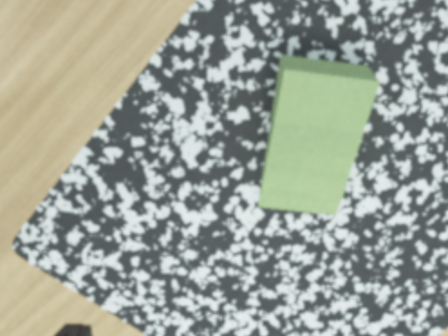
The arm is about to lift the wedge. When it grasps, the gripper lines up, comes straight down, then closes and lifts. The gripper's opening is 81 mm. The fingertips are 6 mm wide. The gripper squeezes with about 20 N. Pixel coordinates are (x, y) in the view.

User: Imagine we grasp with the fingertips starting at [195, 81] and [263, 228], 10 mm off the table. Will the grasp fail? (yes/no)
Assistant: yes
